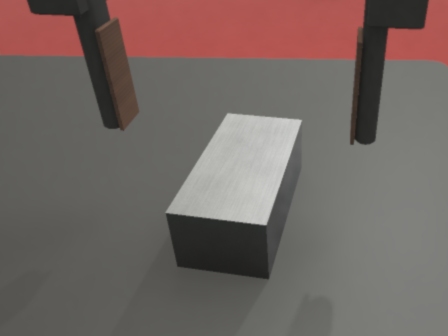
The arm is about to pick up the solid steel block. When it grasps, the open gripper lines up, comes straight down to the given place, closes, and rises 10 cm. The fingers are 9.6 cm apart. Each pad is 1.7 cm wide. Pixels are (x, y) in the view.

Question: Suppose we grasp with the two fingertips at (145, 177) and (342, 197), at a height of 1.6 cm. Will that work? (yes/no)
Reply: yes
